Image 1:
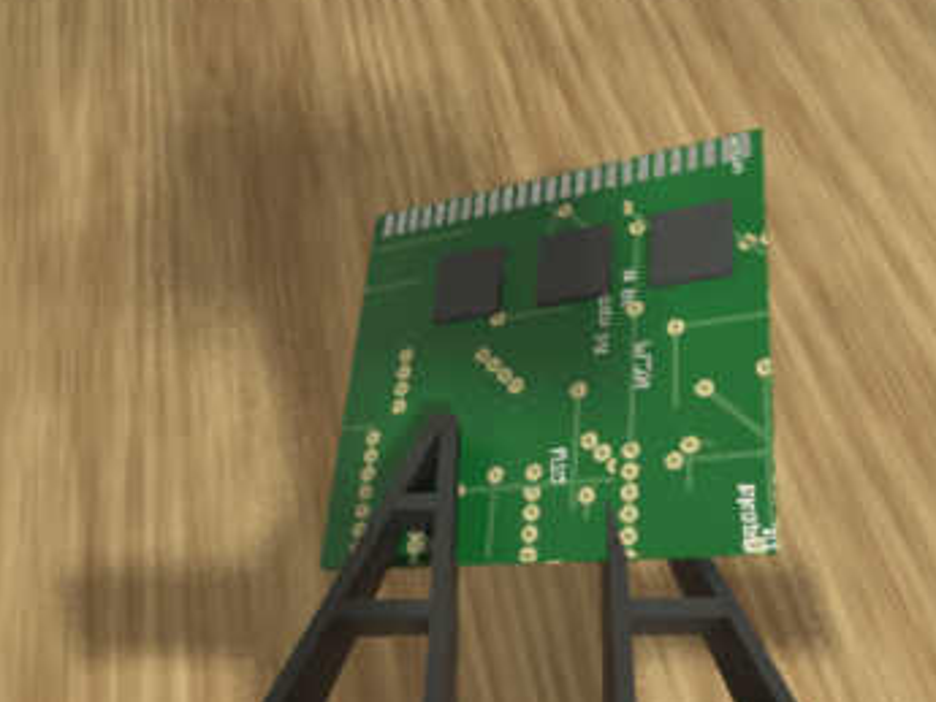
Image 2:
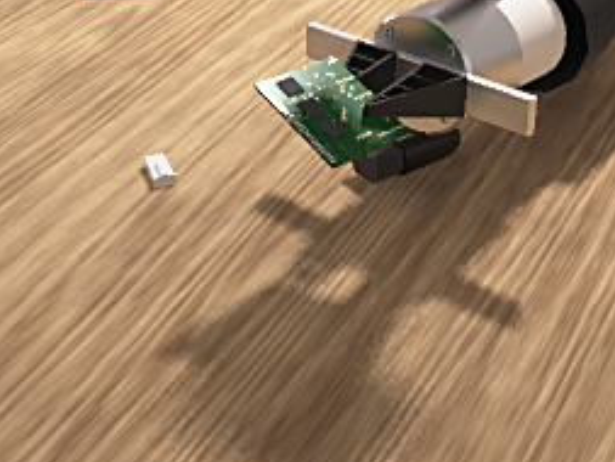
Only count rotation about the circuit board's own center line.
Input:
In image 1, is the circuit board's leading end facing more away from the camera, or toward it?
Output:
Away
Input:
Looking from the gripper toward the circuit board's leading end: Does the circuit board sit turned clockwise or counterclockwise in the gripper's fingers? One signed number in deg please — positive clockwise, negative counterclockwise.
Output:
-23
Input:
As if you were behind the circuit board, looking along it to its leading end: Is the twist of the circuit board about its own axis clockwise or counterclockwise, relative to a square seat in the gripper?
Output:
Counterclockwise
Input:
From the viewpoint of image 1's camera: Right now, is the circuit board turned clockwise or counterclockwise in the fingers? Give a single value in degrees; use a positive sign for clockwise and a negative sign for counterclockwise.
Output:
-23
